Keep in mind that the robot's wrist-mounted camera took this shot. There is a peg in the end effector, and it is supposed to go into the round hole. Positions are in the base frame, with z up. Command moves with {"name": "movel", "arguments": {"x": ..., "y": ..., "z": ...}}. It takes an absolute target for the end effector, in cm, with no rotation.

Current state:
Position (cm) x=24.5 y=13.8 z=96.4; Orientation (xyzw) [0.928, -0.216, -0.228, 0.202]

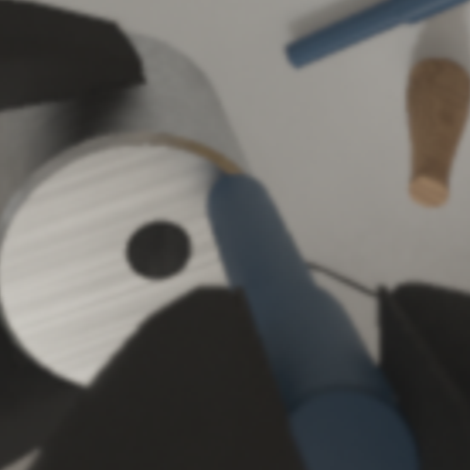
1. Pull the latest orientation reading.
[0.928, -0.216, -0.228, 0.202]
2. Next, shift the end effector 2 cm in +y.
{"name": "movel", "arguments": {"x": 24.5, "y": 15.8, "z": 96.4}}
